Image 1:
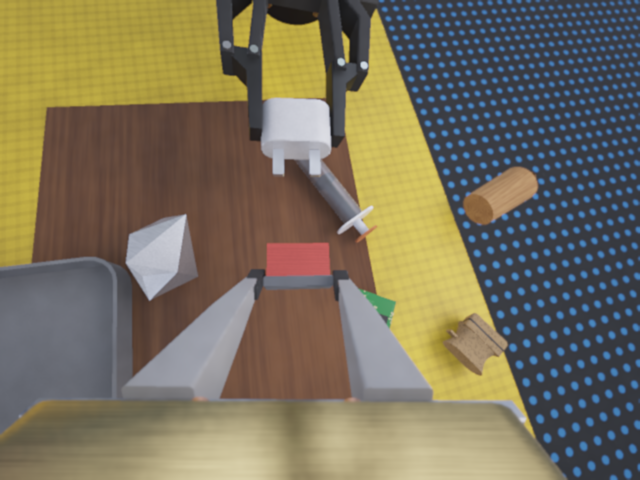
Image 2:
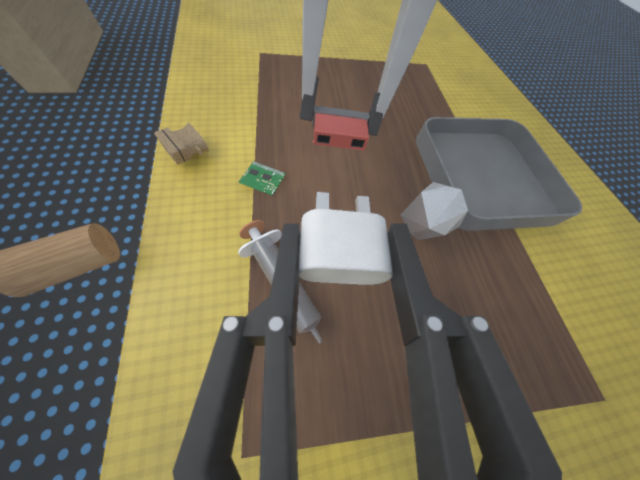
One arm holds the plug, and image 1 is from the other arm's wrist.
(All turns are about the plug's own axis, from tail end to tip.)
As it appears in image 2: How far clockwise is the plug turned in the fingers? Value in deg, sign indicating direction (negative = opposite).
7.3
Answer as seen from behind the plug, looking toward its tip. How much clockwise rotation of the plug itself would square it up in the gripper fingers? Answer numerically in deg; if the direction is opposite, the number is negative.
-7.3
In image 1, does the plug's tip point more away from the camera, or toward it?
Toward
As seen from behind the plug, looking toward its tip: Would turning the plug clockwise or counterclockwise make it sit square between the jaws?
Counterclockwise
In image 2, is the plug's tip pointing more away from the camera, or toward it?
Away
